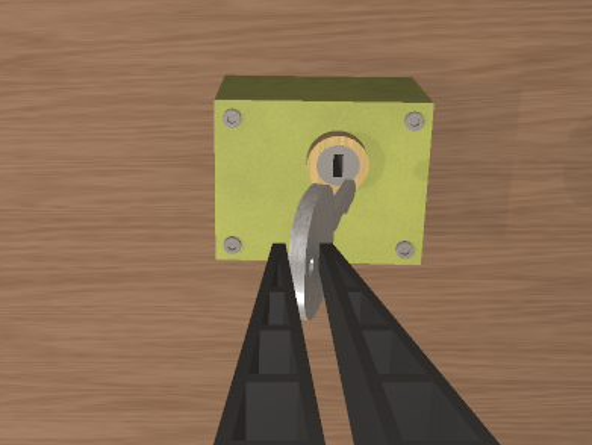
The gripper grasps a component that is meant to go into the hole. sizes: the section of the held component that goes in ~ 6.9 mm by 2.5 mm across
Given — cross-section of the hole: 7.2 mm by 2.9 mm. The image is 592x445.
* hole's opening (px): [338, 165]
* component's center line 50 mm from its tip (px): [306, 261]
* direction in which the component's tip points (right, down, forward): [0.34, -0.27, 0.90]
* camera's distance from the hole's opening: 21.8 cm
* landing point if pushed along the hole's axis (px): [346, 168]
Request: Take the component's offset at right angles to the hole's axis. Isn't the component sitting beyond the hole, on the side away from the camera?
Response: Yes
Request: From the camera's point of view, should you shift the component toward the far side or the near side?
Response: The near side
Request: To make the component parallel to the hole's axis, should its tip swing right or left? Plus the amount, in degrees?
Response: left, 15.1°
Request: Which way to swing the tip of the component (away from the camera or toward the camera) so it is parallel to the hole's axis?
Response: toward
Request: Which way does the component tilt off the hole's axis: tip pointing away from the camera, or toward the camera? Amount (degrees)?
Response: away, 4.4°
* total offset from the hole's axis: 3 mm
